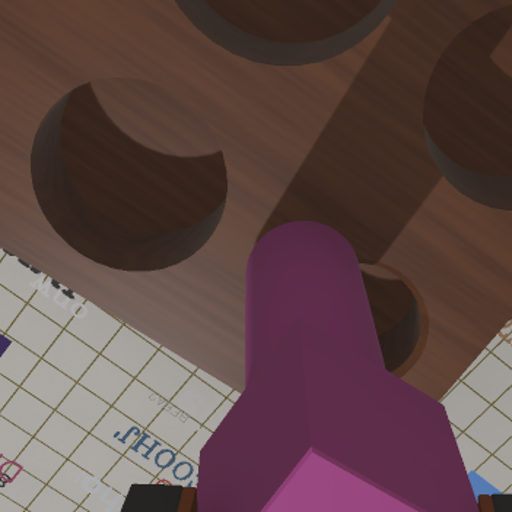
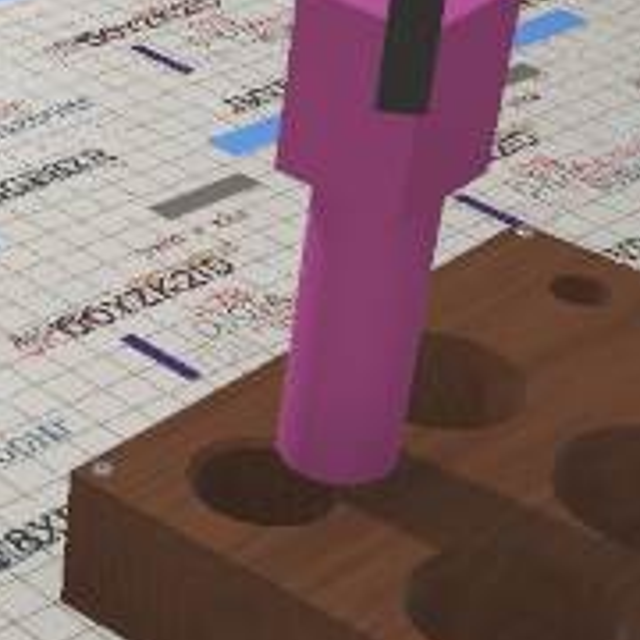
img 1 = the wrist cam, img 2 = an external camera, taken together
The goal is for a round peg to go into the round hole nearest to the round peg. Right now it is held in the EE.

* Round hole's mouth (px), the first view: (355, 327)
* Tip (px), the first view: (302, 275)
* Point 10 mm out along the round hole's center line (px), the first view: (355, 344)
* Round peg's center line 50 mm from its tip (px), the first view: (313, 363)
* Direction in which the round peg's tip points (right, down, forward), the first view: [-0.07, -0.50, 0.87]
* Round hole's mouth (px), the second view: (267, 480)
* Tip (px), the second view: (337, 446)
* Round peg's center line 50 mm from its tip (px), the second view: (364, 273)
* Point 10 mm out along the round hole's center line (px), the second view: (271, 445)
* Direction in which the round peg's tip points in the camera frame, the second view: [-0.01, 0.77, 0.63]
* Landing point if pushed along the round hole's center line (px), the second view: (335, 457)
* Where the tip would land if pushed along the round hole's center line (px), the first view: (303, 271)
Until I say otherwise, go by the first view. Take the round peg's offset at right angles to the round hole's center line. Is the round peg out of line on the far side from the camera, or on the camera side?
On the camera side, 15.0 mm.
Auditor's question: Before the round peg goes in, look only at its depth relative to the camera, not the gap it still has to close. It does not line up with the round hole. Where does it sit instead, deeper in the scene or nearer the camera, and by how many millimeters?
Nearer the camera, 15.0 mm
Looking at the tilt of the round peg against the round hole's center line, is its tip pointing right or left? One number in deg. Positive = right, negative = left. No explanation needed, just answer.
-5
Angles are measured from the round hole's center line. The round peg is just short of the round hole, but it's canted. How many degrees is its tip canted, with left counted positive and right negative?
+5°
